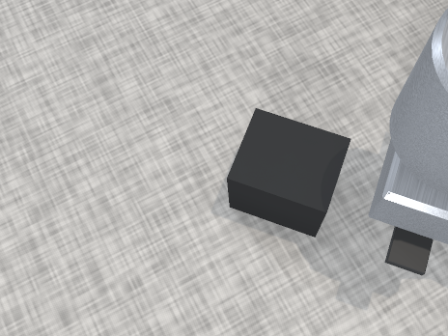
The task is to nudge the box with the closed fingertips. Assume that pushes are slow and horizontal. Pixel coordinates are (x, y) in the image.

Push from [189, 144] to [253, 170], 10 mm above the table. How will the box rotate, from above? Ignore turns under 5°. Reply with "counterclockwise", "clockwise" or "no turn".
no turn
